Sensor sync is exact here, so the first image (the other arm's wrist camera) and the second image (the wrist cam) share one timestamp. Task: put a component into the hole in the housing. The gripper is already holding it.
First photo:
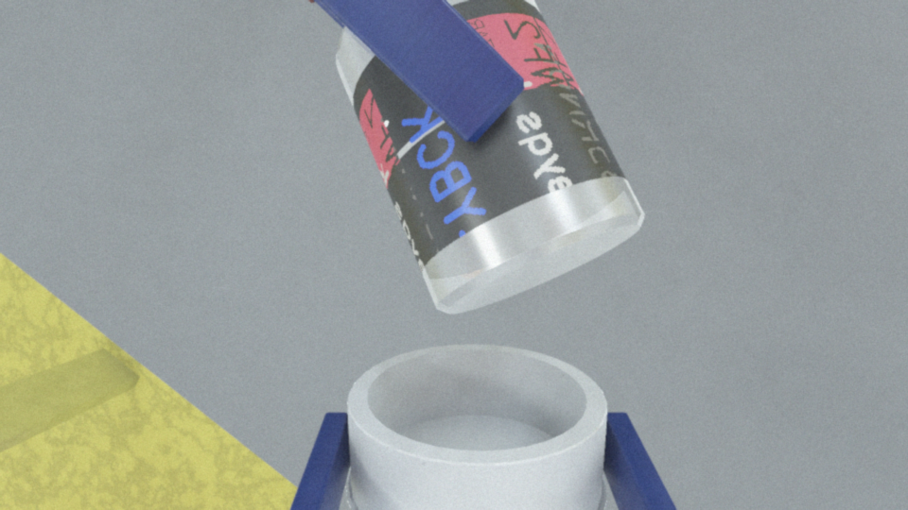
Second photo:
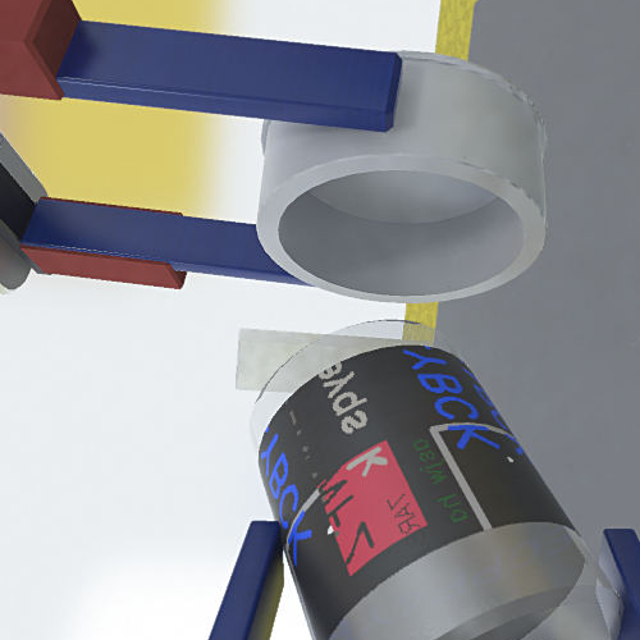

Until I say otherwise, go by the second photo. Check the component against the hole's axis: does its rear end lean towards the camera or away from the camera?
towards
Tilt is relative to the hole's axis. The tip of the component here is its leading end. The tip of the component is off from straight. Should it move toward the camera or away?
toward
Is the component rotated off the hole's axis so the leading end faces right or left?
left
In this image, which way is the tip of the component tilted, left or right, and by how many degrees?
Left, 21.9 degrees
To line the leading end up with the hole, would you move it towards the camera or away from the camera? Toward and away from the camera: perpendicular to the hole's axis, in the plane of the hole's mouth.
towards
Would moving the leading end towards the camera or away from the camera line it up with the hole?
towards
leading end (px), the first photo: (541, 272)
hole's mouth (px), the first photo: (476, 390)
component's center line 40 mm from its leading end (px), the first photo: (479, 138)
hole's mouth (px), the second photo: (401, 242)
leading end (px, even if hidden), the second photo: (358, 402)
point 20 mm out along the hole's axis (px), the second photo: (399, 314)
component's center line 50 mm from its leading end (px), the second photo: (438, 570)
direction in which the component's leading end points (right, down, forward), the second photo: [-0.37, -0.61, 0.70]
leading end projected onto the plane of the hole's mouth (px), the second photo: (365, 271)
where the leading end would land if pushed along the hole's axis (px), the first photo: (536, 407)
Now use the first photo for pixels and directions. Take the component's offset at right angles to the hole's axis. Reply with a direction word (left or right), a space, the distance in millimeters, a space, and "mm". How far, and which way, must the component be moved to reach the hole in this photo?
left 16.9 mm
